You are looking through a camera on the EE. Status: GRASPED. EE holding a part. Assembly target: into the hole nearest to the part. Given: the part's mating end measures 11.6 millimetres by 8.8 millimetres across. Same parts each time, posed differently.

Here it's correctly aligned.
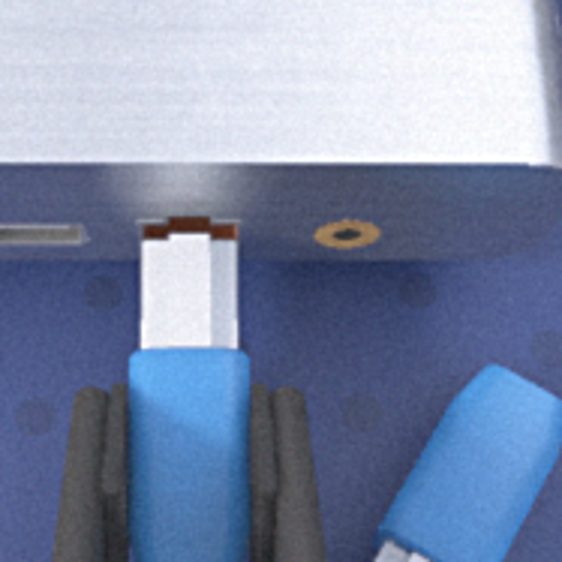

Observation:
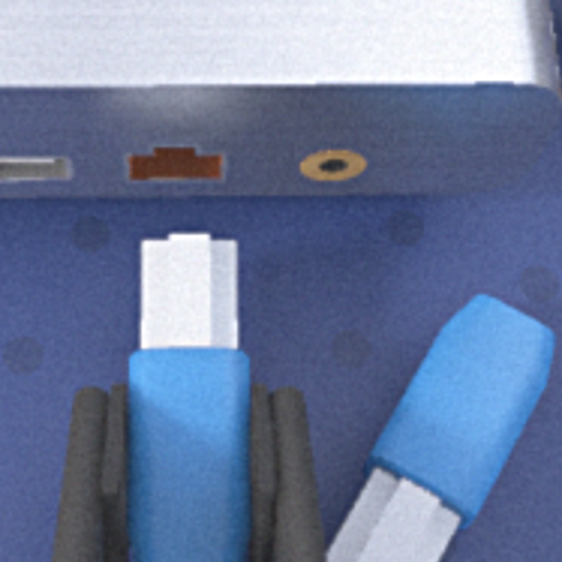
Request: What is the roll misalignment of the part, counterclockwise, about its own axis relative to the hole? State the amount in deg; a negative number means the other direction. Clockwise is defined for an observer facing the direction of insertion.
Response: 0
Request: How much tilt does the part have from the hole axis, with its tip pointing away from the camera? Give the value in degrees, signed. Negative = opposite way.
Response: -1
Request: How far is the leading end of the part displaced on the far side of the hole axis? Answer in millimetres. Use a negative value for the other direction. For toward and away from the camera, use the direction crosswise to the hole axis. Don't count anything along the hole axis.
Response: 3.4
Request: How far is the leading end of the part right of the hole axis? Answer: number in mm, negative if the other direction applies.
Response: 1.7
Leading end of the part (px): [189, 250]
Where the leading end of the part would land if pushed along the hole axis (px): [188, 179]
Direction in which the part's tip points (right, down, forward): [0.00, -0.93, 0.37]

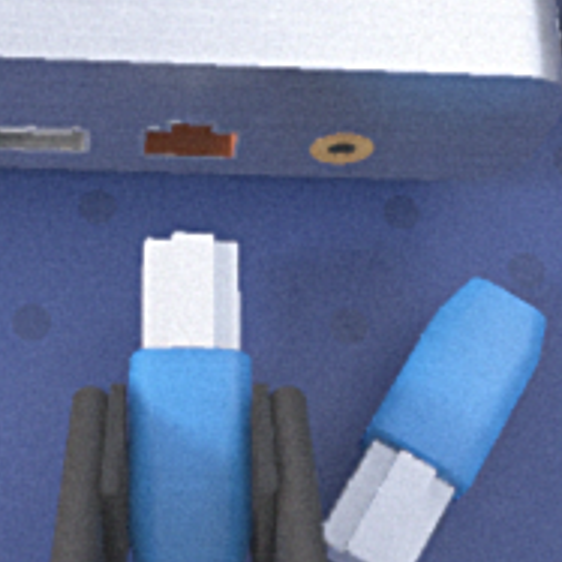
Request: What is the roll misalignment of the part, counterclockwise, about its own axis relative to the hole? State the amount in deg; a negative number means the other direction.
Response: 0
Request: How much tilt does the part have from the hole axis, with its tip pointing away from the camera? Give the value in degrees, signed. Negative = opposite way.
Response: 0
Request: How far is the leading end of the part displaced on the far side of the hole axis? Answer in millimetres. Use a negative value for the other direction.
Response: 0.0
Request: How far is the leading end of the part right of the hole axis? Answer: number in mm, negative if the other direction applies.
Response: 0.0
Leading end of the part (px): [189, 250]
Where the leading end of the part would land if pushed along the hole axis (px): [189, 144]
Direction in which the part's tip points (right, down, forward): [0.00, -0.93, 0.37]

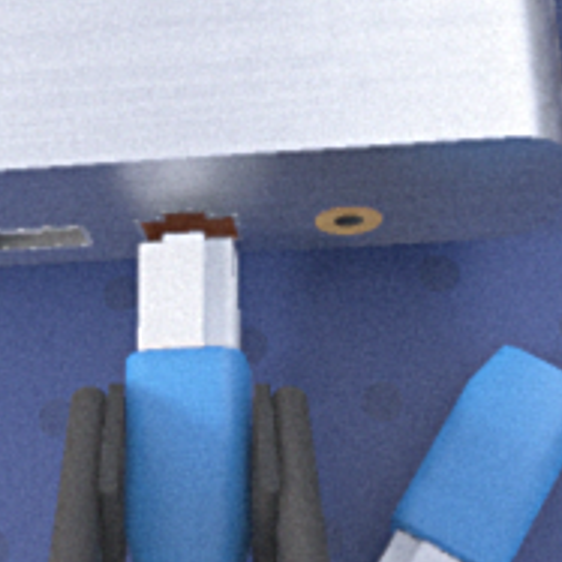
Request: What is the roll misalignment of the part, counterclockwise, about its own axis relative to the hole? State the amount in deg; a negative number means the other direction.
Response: 0
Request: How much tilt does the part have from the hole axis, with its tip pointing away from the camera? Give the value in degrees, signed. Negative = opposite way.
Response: 0
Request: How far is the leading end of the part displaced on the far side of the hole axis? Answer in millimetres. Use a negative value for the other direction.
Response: 0.0
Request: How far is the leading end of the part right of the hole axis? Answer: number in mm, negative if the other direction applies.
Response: -0.1
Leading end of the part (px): [189, 250]
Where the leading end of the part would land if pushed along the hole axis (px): [189, 229]
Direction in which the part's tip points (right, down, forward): [0.00, -0.93, 0.37]

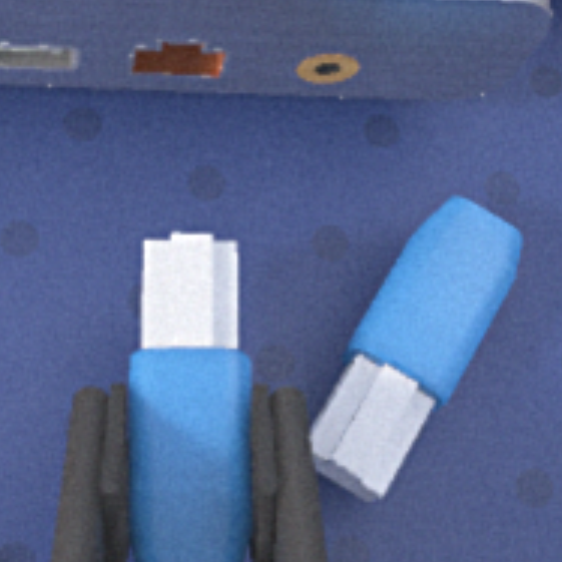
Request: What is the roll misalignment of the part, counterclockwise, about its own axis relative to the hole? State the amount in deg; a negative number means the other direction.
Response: 4
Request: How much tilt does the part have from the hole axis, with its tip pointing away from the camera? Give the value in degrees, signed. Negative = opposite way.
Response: 4
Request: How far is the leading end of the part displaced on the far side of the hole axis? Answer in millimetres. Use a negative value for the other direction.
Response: 0.9
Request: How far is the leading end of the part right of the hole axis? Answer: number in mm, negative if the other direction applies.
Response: 1.1
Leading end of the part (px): [189, 250]
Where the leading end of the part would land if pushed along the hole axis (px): [186, 66]
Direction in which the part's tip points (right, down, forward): [0.00, -0.93, 0.37]

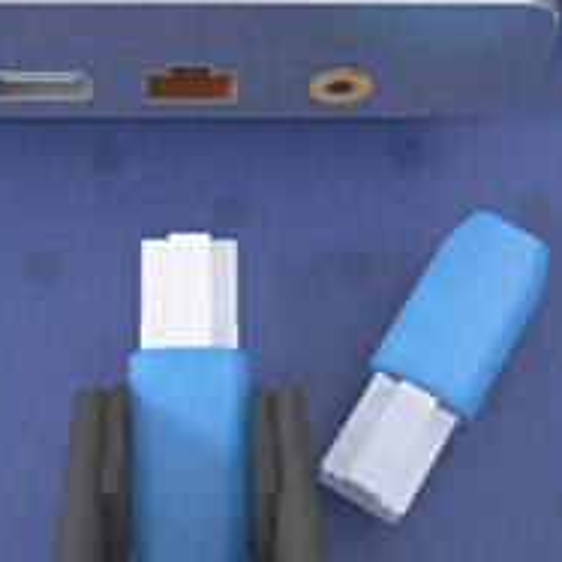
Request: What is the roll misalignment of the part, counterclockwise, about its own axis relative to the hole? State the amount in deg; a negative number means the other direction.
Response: 0
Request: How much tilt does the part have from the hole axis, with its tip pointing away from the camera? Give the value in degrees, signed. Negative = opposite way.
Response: 0
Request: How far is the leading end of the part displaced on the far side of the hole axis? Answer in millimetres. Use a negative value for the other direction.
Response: 0.0
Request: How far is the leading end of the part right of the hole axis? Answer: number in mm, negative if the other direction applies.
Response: -0.1
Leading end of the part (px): [189, 250]
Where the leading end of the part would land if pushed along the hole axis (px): [189, 87]
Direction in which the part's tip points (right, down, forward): [0.00, -0.93, 0.37]

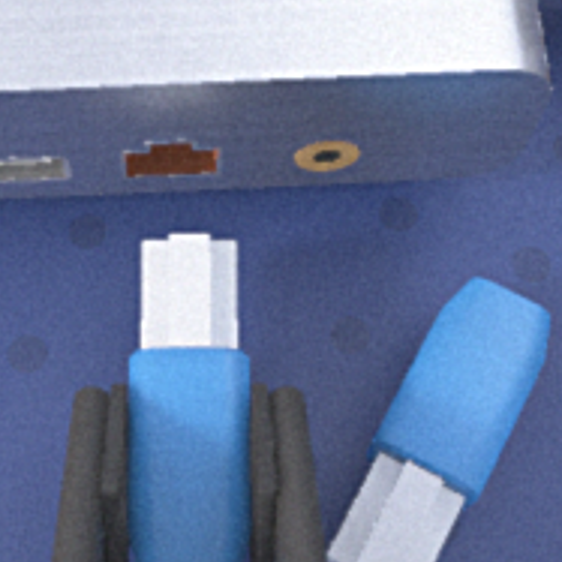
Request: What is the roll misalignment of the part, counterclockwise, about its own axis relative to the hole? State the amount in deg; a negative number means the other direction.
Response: 0
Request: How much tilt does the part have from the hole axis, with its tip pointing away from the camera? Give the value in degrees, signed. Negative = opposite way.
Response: 0
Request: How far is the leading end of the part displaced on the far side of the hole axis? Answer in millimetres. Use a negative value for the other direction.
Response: 1.7
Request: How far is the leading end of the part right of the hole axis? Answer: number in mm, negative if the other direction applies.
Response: 1.7
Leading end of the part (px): [189, 250]
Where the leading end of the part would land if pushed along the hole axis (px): [184, 168]
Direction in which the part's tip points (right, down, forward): [0.00, -0.93, 0.37]

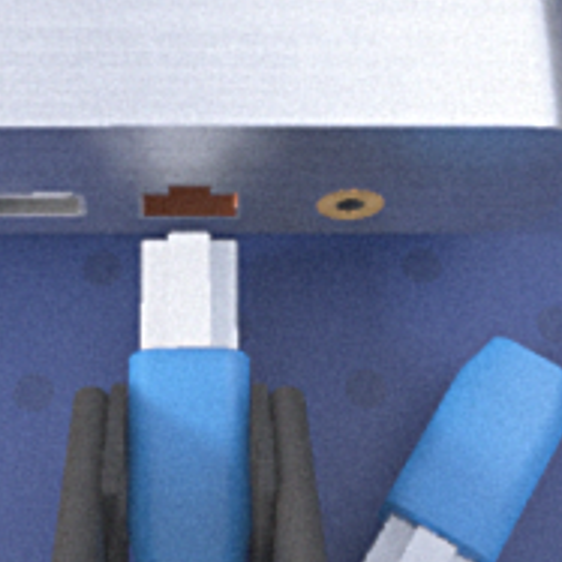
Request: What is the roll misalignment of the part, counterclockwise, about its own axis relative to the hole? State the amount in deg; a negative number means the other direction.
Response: 0
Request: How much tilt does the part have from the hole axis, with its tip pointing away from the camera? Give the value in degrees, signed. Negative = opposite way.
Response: -1
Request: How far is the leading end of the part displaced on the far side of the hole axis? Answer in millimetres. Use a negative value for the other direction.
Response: 3.6
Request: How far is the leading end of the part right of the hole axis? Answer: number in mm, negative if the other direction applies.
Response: -0.1
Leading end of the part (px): [189, 249]
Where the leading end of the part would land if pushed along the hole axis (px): [189, 216]
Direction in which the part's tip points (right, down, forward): [0.00, -0.93, 0.36]
